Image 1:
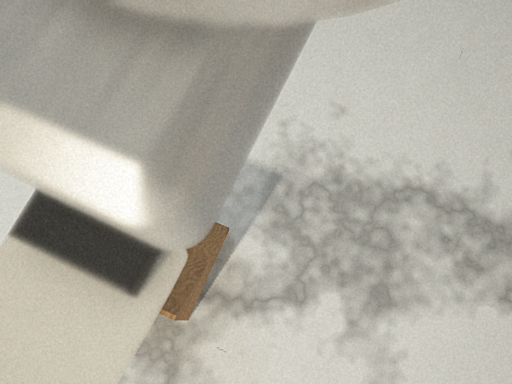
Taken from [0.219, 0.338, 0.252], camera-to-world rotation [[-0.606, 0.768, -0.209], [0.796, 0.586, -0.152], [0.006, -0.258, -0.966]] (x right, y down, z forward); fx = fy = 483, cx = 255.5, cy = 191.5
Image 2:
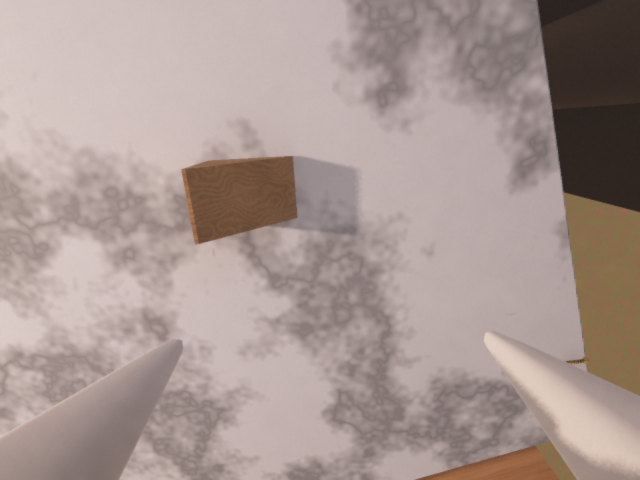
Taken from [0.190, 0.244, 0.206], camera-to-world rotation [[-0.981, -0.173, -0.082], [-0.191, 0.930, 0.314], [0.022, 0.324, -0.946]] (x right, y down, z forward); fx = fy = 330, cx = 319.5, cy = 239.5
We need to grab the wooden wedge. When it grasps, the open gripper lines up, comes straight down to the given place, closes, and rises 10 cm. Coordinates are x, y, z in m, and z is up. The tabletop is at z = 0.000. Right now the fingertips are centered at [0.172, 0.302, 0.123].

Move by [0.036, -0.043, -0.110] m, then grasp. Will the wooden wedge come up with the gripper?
No.

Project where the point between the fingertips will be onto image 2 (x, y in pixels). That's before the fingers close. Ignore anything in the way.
[275, 148]

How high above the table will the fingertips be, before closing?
0.013 m

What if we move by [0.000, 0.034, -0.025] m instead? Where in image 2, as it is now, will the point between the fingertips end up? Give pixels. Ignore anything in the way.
[313, 374]

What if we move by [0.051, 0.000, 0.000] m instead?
[160, 314]
